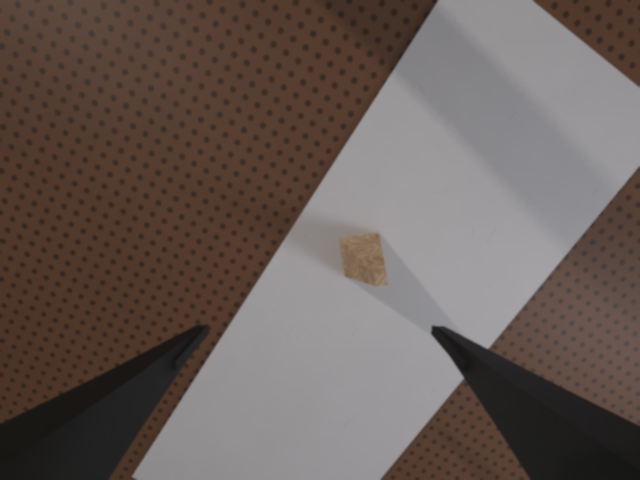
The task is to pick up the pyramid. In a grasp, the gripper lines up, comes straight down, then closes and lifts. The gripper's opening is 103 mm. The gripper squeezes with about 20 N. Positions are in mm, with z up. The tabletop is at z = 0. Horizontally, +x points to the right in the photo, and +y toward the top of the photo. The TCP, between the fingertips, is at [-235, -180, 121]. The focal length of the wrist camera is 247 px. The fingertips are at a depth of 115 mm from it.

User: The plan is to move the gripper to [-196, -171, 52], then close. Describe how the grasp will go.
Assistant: It's held firmly, and lifts cleanly.

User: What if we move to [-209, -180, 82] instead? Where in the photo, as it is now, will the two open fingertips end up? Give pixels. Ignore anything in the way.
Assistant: [278, 297] and [444, 297]

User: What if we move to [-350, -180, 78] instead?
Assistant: [60, 294] and [221, 294]

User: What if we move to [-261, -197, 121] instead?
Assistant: [157, 362] and [373, 363]

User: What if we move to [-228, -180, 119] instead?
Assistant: [226, 325] and [443, 326]
